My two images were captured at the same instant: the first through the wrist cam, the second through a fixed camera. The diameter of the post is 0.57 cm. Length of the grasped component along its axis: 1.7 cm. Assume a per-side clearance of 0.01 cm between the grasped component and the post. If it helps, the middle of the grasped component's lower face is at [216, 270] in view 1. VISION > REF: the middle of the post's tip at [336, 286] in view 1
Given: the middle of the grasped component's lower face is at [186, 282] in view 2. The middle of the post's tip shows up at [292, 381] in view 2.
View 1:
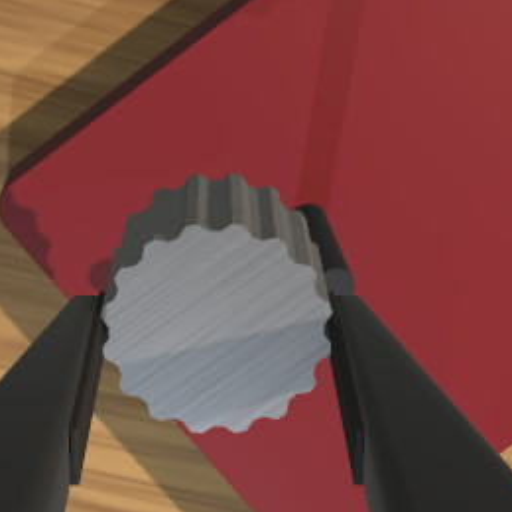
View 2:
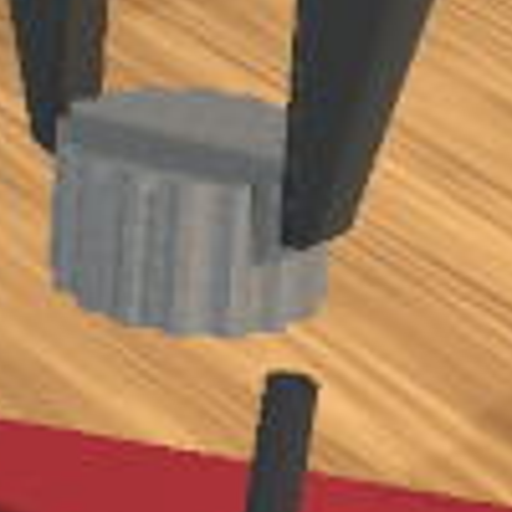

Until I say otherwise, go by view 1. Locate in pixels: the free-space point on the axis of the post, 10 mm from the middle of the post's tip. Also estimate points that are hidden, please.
[348, 316]

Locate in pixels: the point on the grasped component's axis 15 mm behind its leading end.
[216, 322]

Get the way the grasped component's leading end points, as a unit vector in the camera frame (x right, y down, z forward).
[0.00, -0.23, 0.97]

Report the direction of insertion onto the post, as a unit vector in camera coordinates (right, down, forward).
[-0.06, -0.18, 0.98]

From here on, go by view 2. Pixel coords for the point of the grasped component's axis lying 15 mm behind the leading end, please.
[195, 154]

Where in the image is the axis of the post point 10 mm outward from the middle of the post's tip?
[305, 295]

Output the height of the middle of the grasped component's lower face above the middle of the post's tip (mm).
3 mm

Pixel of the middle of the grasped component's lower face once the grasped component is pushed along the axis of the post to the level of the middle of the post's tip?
[182, 307]

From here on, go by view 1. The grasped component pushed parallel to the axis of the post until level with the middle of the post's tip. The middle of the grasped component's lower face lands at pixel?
[215, 261]

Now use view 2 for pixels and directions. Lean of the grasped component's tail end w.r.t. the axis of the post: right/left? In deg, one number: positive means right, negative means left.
-4

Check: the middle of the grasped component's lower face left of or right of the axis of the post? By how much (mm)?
Left, 13 mm

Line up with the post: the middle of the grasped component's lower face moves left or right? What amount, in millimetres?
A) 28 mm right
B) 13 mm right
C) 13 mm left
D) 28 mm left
B

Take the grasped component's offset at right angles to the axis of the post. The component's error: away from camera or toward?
Away from the camera.

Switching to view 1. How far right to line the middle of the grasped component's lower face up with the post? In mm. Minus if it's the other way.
16

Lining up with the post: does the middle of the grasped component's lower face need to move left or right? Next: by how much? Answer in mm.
Right, 16 mm

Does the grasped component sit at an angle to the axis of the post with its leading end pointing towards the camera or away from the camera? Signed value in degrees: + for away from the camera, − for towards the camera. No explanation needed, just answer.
-2
